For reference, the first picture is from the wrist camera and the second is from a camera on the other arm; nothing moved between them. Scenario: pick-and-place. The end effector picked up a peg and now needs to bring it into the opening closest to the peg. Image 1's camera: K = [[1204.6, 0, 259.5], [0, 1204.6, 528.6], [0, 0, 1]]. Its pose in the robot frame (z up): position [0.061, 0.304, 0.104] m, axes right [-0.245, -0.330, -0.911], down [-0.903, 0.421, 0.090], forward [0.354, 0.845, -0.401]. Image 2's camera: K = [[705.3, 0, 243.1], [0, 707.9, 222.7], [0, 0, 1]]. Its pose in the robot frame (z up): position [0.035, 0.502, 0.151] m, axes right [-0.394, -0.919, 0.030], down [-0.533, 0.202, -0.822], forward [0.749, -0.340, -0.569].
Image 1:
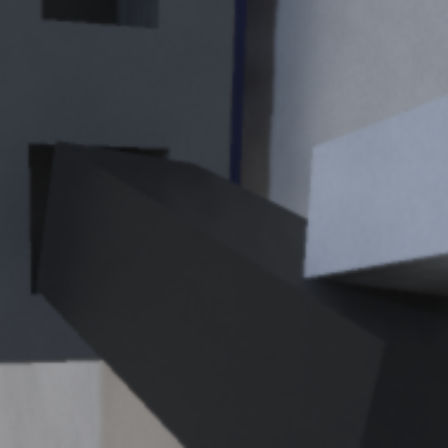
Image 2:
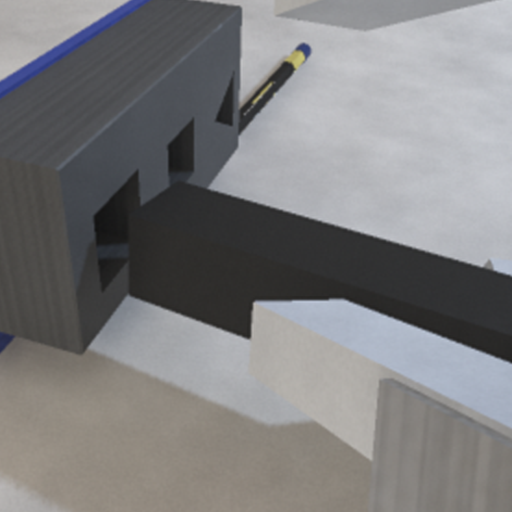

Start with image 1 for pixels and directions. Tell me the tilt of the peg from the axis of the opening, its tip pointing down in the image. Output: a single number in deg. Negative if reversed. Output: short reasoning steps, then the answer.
Tip at (115, 226)
50 mm back along its center line: (225, 305)
If it were straight, that would be at (232, 257)
The difference has a component of 48.8 px down in the image
At about 7.73 px/mm, that's 48.8 / 7.73 = 6.3 mm
Its back end leans asin(6.3 / 50) = 7° that way, so its tip points up in the image
=> -7
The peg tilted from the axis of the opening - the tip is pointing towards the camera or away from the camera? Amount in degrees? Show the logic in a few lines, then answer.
Tip at (115, 226)
50 mm back along its center line: (225, 305)
If it were straight, that would be at (232, 257)
The difference has a component of 6.4 px away from the camera
At about 6.96 px/mm, that's 6.4 / 6.96 = 0.9 mm
Its back end leans asin(0.9 / 50) = 1° that way, so its tip points towards the camera
=> Towards, 1°
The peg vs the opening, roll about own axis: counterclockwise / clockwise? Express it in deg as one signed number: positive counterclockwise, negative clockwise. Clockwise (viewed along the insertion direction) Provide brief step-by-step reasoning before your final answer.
Across its tip, its midline runs from (104, 296) to (127, 152)
Matched to the opening, that would run from (112, 296) to (119, 151)
So it's rolled about 7° clockwise
=> -7
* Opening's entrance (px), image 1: (100, 221)
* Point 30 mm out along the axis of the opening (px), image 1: (159, 236)
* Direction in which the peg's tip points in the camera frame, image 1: [-0.39, -0.42, 0.82]
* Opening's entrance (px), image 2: (120, 230)
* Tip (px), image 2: (154, 236)
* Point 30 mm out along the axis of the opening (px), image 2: (223, 255)
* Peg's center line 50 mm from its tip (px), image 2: (329, 293)
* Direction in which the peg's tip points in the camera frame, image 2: [-0.89, -0.27, 0.36]
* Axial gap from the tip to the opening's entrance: 10.1 mm
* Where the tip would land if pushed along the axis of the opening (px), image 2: (120, 228)
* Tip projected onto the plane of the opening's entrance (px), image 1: (98, 221)
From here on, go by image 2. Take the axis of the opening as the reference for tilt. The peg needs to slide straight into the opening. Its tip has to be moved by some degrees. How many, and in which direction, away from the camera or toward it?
6 degrees, toward the camera.
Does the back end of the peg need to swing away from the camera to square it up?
Yes
